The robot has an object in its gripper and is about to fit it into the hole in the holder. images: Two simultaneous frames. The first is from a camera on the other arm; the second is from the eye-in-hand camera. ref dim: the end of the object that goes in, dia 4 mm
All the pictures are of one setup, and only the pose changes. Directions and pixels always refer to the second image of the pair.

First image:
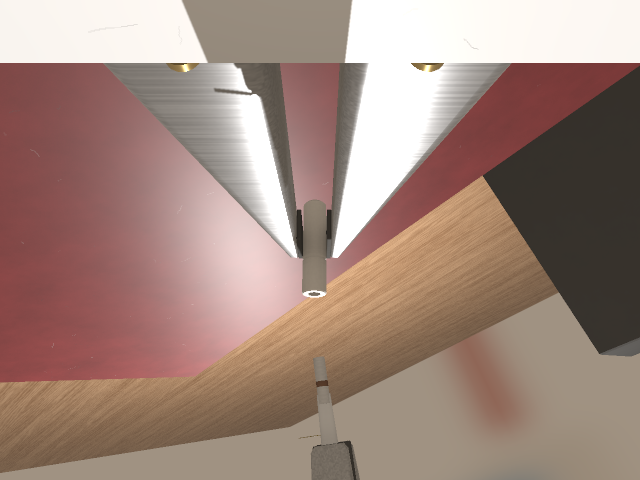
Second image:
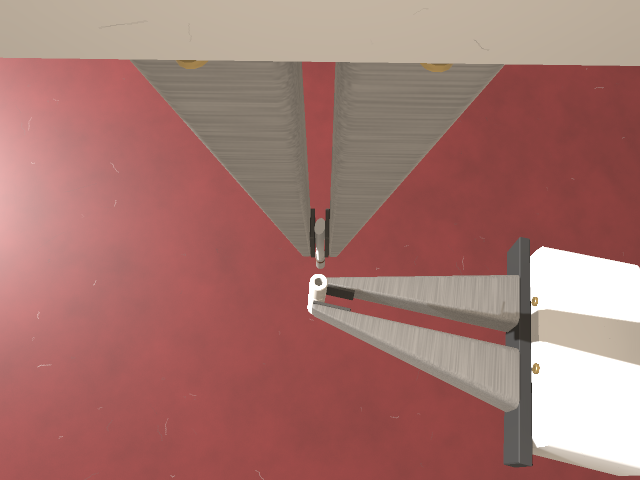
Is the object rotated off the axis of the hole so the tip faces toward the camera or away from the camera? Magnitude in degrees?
away, 7.5 deg
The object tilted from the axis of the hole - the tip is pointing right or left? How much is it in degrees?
right, 2.6 deg
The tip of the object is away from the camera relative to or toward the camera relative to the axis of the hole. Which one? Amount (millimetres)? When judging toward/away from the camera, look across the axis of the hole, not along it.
toward, 1.7 mm
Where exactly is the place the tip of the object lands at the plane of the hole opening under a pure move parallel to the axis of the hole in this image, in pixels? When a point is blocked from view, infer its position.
(317, 284)

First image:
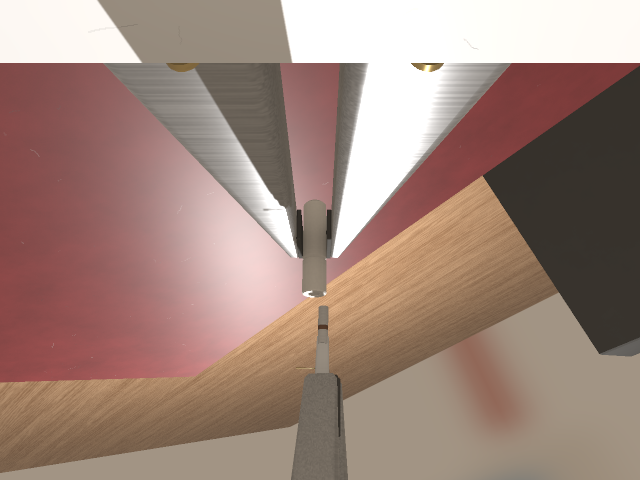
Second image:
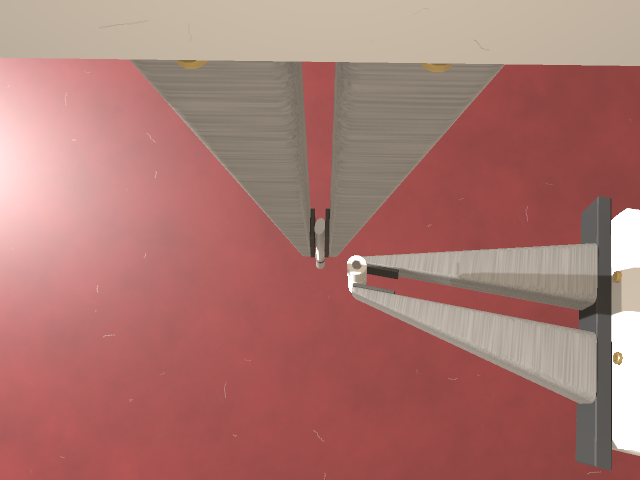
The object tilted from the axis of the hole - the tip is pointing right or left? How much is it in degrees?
left, 4.6 deg
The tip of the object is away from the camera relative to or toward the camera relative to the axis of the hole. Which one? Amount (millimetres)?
away, 2.2 mm
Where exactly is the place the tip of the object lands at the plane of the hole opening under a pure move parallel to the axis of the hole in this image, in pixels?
(320, 265)

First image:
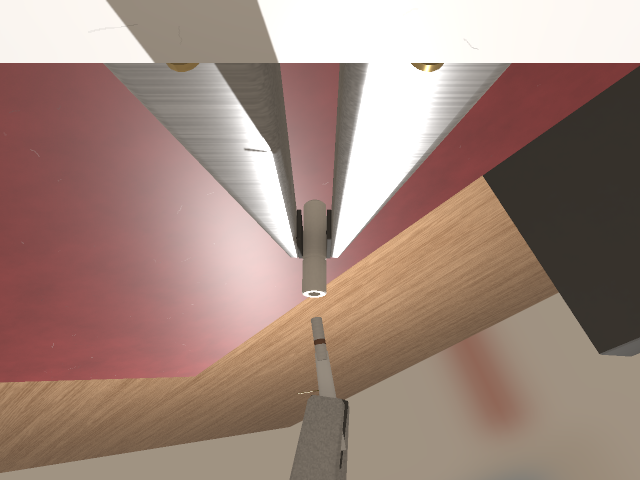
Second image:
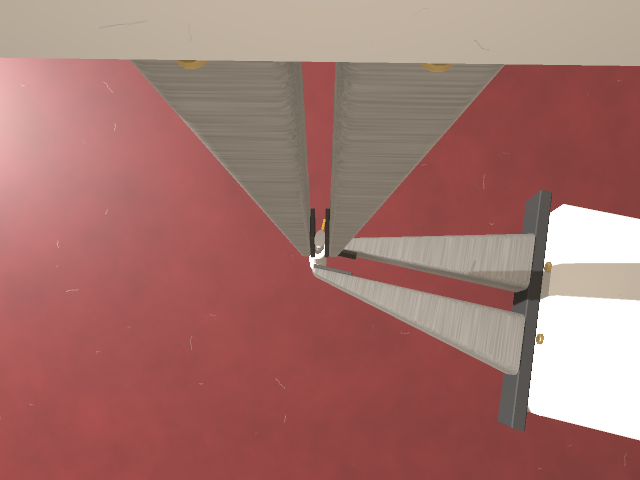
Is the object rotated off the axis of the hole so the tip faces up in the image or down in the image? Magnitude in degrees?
up, 8.8 deg
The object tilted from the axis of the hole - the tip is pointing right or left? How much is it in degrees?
left, 0.2 deg
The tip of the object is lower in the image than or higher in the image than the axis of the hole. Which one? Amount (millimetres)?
lower, 1.0 mm
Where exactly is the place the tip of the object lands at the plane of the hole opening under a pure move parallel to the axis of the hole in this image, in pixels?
(319, 251)

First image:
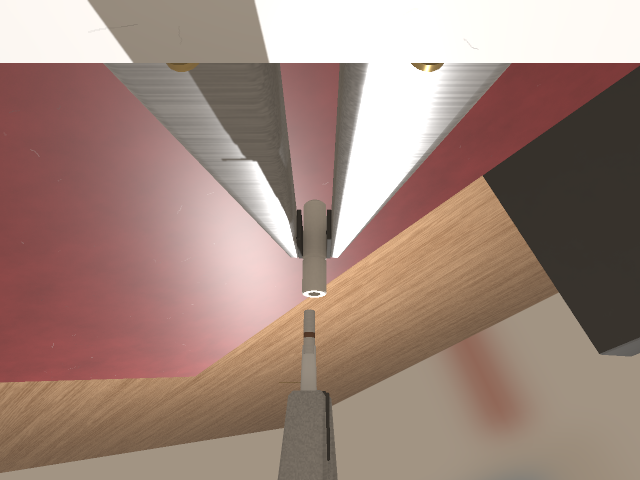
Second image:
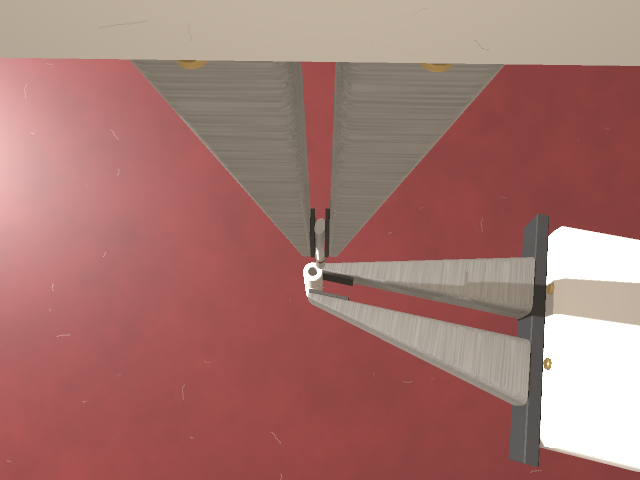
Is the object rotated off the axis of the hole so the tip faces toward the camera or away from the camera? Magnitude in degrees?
0.0 deg
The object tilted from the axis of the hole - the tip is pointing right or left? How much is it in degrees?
0.0 deg
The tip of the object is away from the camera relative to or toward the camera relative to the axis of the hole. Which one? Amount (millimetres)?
away, 0.6 mm
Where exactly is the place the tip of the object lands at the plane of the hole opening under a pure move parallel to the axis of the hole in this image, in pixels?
(320, 269)

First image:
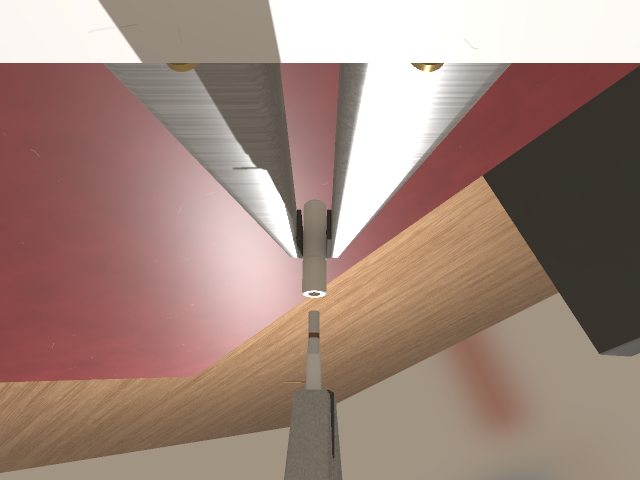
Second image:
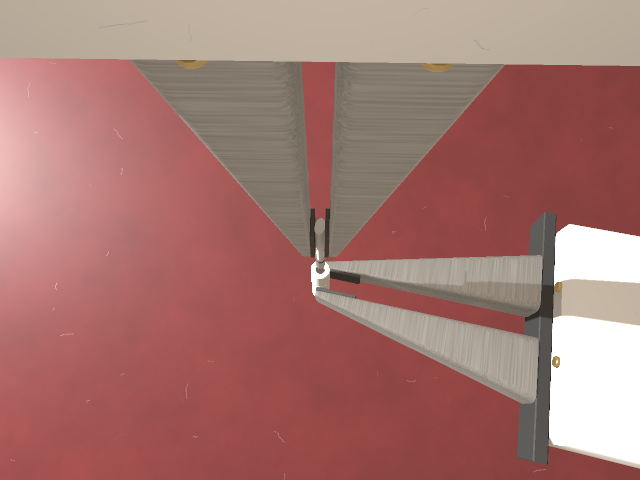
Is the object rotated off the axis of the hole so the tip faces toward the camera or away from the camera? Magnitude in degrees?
0.0 deg
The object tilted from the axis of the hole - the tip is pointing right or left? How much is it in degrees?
0.0 deg
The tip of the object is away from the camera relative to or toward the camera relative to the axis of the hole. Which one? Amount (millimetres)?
0.0 mm
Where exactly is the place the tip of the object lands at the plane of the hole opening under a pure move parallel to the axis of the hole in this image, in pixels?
(320, 269)

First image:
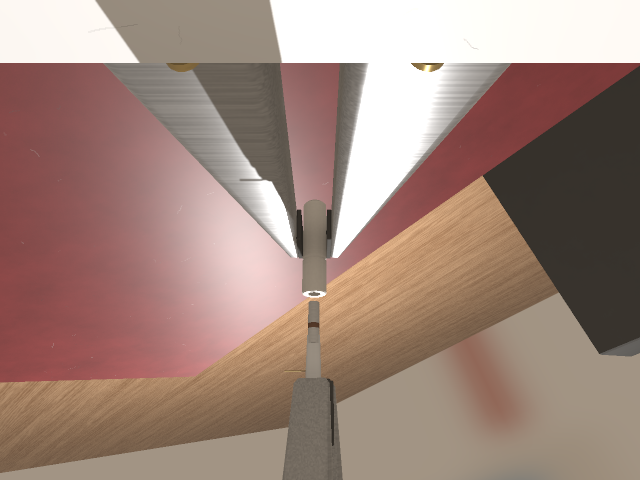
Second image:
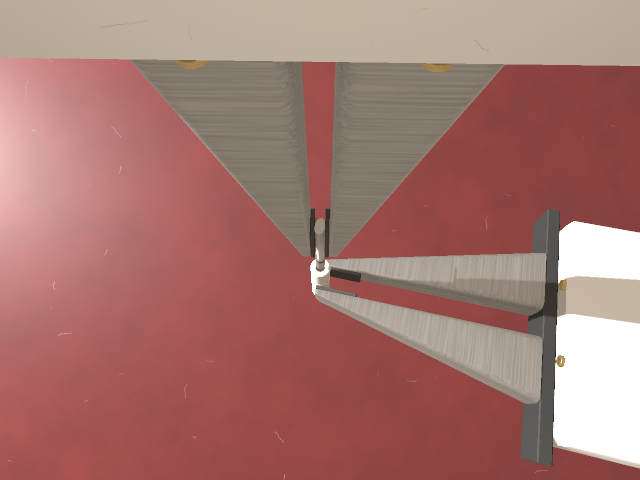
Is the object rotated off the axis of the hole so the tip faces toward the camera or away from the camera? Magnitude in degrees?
0.0 deg
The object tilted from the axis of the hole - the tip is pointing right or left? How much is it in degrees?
0.0 deg
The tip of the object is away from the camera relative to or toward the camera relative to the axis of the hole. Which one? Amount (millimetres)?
away, 0.1 mm
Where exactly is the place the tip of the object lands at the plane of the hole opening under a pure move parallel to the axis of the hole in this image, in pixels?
(320, 266)
